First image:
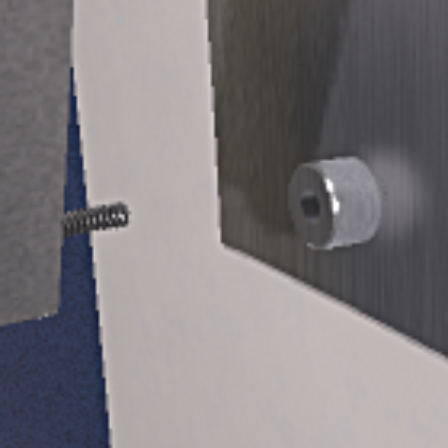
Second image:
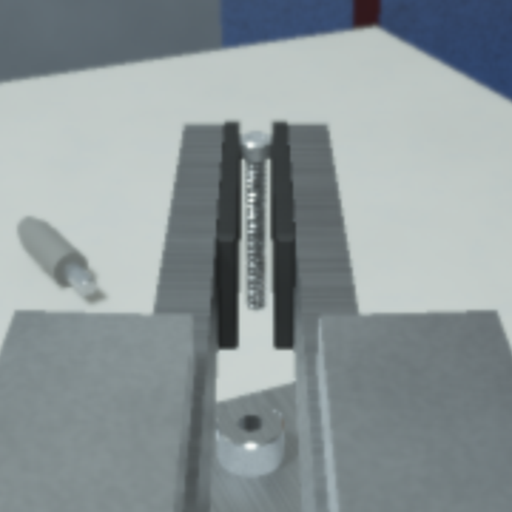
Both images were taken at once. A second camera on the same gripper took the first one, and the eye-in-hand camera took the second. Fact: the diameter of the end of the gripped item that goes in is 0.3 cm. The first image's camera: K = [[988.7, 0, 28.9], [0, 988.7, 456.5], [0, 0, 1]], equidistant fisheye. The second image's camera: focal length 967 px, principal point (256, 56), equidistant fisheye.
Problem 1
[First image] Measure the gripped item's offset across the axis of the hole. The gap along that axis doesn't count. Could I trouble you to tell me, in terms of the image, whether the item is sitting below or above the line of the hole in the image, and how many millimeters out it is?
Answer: Above, 2.8 mm
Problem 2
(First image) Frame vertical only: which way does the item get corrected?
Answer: Toward the bottom
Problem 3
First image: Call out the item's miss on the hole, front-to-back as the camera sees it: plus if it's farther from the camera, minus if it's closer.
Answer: -0.9 mm
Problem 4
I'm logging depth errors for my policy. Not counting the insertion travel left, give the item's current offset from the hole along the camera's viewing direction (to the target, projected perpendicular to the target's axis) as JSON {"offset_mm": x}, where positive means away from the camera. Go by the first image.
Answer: {"offset_mm": -0.9}
